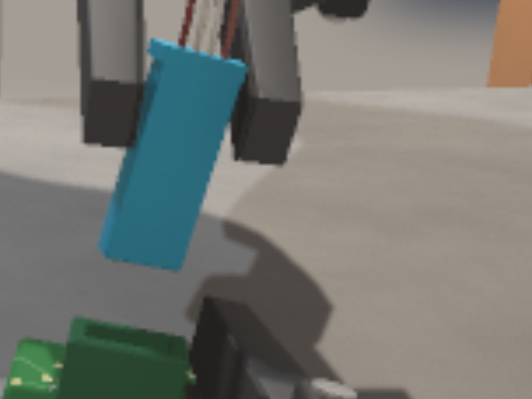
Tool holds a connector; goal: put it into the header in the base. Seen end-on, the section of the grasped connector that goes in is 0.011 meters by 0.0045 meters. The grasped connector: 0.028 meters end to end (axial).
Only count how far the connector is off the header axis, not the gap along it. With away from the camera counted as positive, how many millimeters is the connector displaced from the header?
8 mm
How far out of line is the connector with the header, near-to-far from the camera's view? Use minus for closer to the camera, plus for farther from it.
+8 mm
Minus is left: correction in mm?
1 mm
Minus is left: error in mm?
-1 mm
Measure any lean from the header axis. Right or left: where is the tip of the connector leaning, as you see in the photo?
left
